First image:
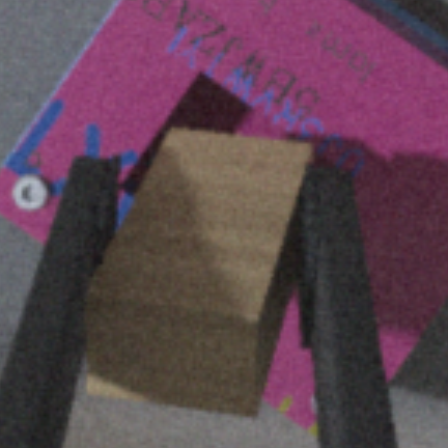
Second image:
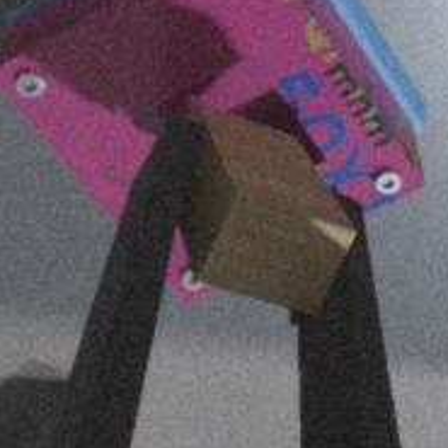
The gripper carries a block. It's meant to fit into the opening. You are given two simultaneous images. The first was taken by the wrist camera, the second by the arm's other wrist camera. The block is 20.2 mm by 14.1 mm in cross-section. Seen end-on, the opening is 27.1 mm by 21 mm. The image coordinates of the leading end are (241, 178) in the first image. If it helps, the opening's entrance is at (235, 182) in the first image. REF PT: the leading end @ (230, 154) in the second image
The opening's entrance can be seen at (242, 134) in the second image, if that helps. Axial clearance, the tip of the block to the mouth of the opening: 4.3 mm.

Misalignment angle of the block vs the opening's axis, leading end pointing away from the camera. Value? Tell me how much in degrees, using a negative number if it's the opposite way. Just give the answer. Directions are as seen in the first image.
-19

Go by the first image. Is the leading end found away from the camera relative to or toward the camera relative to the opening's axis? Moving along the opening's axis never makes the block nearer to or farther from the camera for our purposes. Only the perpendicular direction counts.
Toward

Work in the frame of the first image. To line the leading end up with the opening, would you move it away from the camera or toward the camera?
Away

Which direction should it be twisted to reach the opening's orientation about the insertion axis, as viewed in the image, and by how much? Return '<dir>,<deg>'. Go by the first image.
clockwise,31

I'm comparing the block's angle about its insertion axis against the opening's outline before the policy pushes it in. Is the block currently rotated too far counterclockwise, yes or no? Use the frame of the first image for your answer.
Yes.
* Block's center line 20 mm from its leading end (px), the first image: (205, 268)
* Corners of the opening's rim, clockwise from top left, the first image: (200, 69), (352, 177), (269, 295), (117, 187)
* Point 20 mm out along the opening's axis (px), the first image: (219, 227)
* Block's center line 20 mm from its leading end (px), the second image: (254, 205)
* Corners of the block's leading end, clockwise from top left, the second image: (196, 101), (295, 136), (263, 204), (163, 172)
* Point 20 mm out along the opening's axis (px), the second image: (237, 208)
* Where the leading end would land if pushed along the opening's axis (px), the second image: (231, 139)
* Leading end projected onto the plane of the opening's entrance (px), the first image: (243, 170)

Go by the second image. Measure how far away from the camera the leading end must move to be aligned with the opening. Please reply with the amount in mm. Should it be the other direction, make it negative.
-1.3
